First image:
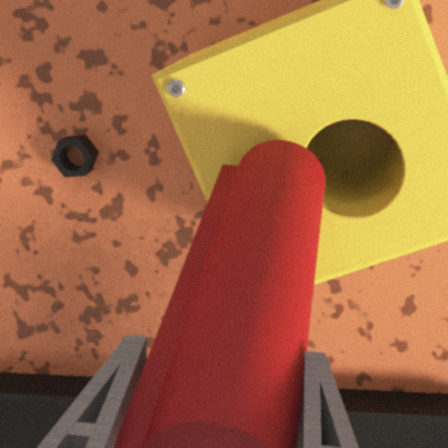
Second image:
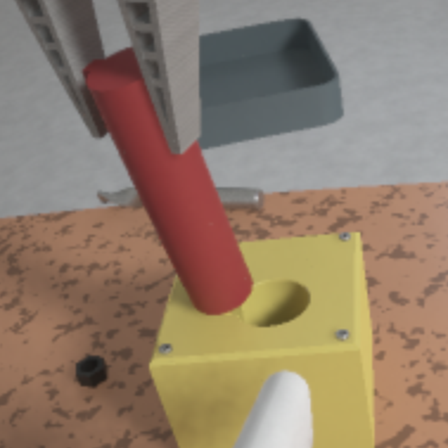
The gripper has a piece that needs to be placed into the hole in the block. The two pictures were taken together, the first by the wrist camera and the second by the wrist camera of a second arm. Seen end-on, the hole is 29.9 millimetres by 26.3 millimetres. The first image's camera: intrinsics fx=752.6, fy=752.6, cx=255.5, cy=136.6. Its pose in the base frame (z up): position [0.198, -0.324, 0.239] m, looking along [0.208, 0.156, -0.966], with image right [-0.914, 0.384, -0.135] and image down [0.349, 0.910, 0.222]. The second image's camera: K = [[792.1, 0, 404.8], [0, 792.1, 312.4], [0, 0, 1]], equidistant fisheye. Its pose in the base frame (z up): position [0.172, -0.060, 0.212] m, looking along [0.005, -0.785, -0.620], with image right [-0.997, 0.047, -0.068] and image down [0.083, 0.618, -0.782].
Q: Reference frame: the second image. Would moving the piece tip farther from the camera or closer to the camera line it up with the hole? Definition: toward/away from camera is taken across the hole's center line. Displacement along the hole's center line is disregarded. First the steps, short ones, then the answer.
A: The second image: leading end at [221, 290], hole at [272, 301]
The first image: leading end at [280, 180], hole at [352, 169]
Let g be the gap along the axis, d the offset away from the second image's camera, and s the offset to the right in the second image
s ≈ -16.1 mm
In the second image it looks 7.7 mm out along the axis: 0.81 g + 0.59 d + 0.02 s = 7.7
In the first image it looks 3.7 mm out along the axis: 0.26 g - 0.76 d - 0.59 s = 3.7
Solving: g = 3.5 mm, d = 8.8 mm
Answer: closer
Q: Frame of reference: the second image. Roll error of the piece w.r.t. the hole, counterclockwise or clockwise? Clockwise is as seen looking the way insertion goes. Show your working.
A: Across its leading end, its midline runs from [205, 314] to [237, 267]
Matched to the hole, that would run from [219, 314] to [224, 266]
So it's rolled about 27° clockwise
Answer: clockwise
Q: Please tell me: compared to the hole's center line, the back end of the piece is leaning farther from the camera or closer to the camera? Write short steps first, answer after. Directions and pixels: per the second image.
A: If it were straight, the piece would be seen about 56° from end-on
It's seen about 47° from end-on
Its back end leans 56 - 47 = 9° closer to the camera, so its leading end points farther from the camera
Answer: closer
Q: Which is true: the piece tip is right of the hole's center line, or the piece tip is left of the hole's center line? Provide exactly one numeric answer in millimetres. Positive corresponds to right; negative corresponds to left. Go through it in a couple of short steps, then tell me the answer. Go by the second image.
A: Leading end at [221, 290], hole at [272, 301]
Gap along the axis ≈ 3.5 mm
Pushed straight in, it lands at [223, 298]
Its miss has a component of 46.1 px left
Scale that way ≈ 2.86 px/mm
Offset = 46.1 / 2.86 = 16.1 mm
Answer: -16.1
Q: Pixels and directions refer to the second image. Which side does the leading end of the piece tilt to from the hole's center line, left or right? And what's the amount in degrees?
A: 7° right
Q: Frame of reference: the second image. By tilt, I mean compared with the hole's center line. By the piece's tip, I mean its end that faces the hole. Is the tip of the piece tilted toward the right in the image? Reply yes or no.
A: yes
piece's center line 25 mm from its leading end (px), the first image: [268, 231]
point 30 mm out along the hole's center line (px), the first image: [350, 205]
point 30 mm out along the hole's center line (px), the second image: [256, 228]
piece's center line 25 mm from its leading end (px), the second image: [199, 239]
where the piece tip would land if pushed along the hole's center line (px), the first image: [281, 176]
